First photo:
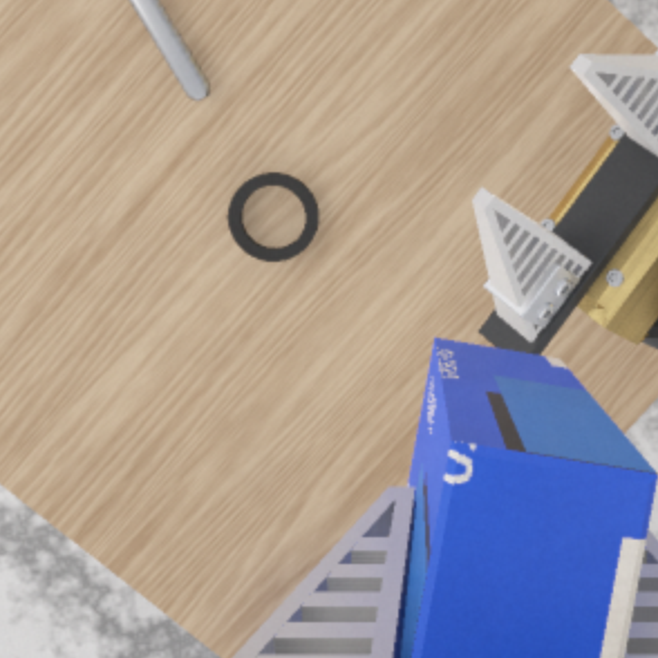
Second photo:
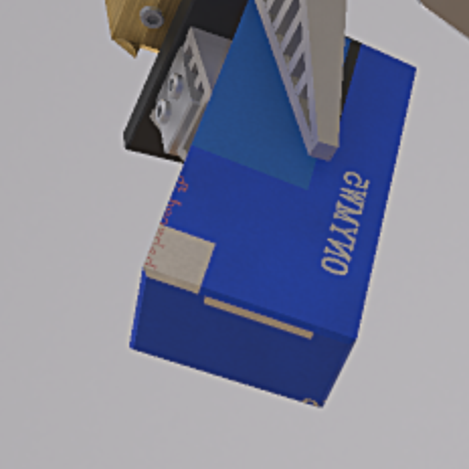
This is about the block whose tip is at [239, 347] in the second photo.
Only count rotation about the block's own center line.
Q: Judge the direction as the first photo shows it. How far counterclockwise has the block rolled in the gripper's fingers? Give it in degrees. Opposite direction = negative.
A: -10
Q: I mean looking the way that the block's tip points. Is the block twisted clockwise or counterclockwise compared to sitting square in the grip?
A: Clockwise
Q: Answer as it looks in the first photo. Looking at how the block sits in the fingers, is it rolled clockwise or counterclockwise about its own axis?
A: Clockwise
